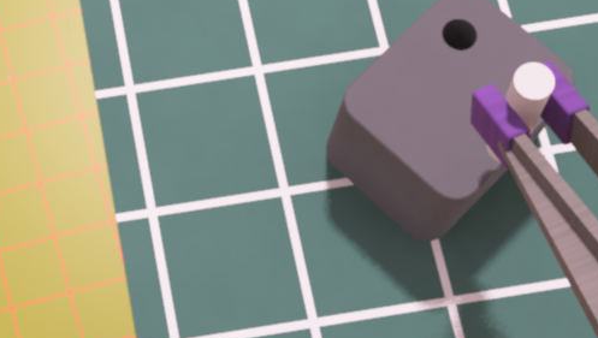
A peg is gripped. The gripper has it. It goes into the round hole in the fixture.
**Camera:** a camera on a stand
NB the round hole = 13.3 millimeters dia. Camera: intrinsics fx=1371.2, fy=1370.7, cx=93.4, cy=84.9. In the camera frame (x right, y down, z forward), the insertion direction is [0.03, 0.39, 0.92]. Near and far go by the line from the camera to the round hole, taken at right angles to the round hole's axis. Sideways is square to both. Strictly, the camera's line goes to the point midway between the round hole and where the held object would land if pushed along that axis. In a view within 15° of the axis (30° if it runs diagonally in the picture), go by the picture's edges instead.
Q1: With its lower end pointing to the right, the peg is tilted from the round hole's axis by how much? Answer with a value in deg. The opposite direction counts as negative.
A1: 4
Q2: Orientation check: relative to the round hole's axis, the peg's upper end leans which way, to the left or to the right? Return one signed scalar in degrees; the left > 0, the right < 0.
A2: 4
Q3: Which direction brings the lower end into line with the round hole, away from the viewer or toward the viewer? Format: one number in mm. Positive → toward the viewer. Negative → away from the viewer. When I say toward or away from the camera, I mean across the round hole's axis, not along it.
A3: -39.7
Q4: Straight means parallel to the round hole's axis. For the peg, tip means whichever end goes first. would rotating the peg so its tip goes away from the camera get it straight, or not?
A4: no
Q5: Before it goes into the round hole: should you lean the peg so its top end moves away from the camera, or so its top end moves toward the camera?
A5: away
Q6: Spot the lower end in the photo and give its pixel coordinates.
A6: x=504, y=146
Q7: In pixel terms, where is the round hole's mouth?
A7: x=459, y=34
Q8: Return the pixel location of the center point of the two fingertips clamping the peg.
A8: x=510, y=92
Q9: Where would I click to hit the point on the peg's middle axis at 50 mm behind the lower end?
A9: x=525, y=99
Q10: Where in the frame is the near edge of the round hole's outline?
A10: x=451, y=47
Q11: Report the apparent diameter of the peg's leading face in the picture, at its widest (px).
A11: 36 px
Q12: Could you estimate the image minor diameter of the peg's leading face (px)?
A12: 32 px
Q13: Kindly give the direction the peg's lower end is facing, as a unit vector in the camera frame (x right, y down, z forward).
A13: [0.14, 0.34, 0.93]
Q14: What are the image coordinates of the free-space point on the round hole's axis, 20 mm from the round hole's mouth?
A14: x=471, y=12
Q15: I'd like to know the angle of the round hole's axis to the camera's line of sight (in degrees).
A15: 28°
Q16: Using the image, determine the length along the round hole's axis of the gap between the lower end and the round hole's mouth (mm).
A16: 17.4 mm
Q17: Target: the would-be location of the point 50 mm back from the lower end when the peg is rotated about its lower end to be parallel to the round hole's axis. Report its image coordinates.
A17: x=542, y=93
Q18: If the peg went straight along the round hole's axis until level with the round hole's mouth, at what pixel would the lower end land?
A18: x=492, y=162
